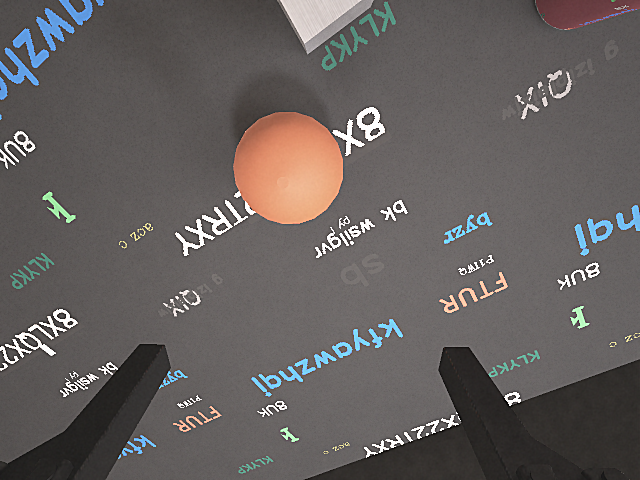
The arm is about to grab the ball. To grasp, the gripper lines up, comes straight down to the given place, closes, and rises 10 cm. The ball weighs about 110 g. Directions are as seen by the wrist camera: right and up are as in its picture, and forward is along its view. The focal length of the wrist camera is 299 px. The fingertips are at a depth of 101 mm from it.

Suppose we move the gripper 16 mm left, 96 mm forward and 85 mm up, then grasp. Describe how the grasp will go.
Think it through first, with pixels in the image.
Open fingertips: (218, 171) and (358, 172)
Their height above the table: 38 mm
Way in: clear.
The fingers overlap it by 33 mm from their tips.
Width at the pads: 70 mm
Once gripped, the pads press on it about 10° from head-on.
Weight: about 110 g
Center of mass: (289, 170), 1 mm horizontally from the middle of where it's gripped
The pads can hold that.
Answer: It's held firmly, and lifts cleanly.

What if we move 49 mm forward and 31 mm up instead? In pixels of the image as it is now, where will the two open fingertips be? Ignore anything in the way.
(217, 257) and (401, 259)

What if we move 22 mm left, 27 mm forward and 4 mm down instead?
(149, 342) and (363, 344)
